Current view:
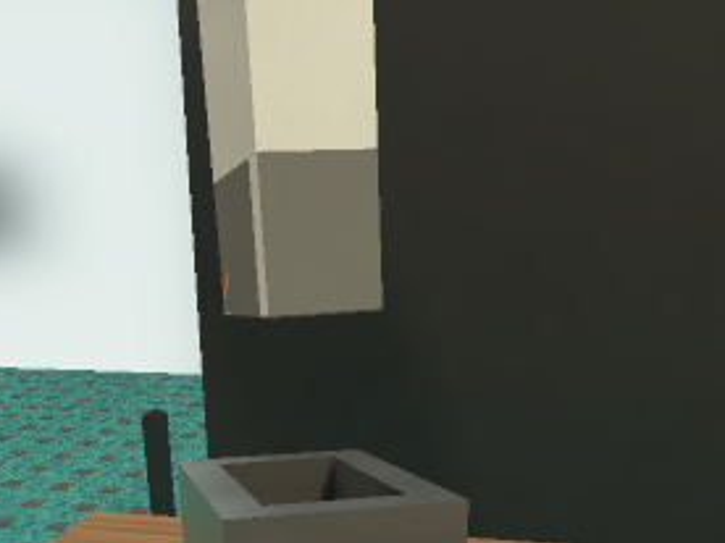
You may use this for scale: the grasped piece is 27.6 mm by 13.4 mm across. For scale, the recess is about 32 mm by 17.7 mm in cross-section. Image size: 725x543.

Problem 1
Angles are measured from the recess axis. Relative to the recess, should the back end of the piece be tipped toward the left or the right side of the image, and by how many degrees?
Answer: Toward the right side, 2 degrees

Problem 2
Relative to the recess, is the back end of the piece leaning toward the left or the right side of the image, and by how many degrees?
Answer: Toward the left side, 2 degrees
